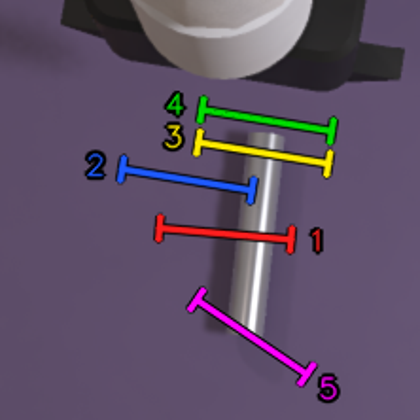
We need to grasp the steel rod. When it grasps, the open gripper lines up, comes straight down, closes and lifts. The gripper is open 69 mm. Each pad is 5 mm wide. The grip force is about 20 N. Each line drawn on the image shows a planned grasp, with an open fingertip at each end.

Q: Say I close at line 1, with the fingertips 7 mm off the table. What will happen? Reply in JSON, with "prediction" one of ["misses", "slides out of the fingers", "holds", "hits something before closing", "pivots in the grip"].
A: {"prediction": "holds"}
